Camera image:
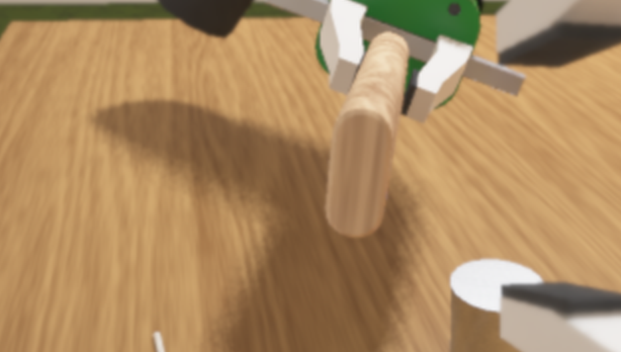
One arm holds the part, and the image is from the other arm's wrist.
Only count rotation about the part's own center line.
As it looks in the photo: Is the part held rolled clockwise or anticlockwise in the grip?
anticlockwise
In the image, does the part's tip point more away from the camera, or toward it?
toward
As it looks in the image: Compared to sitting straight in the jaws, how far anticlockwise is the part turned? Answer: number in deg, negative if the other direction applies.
14
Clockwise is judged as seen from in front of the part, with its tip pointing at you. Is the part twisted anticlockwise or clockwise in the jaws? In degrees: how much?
14° anticlockwise
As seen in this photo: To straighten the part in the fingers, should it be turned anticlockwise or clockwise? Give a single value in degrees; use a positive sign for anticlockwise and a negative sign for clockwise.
-14
